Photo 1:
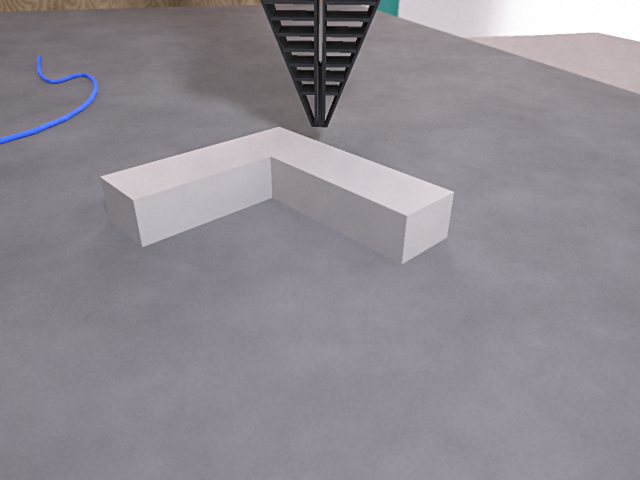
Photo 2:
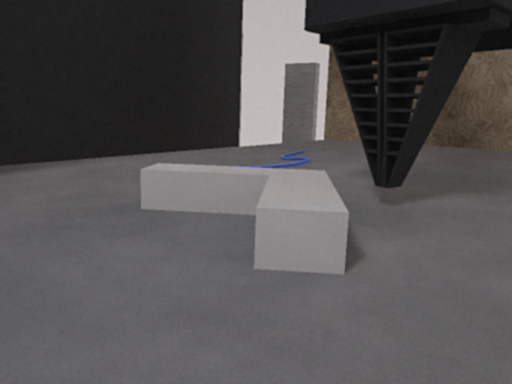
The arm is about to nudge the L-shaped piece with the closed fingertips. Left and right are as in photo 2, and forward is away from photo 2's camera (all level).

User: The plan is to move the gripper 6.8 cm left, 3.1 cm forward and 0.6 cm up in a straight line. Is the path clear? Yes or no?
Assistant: Yes
